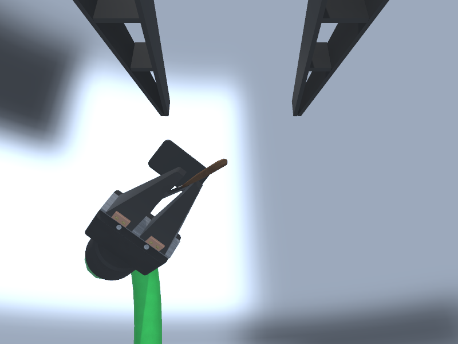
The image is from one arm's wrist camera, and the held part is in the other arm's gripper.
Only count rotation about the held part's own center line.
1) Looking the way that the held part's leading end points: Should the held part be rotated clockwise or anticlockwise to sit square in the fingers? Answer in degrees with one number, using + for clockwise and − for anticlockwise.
+30
